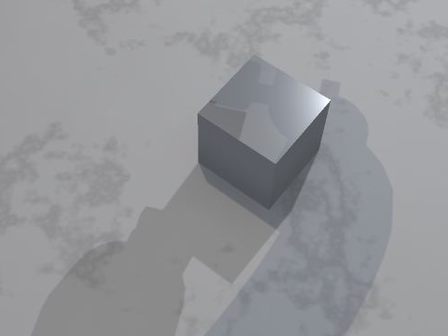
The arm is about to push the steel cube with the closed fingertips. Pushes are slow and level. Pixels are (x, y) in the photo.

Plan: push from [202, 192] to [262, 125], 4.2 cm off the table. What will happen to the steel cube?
It slides along with almost no turn.
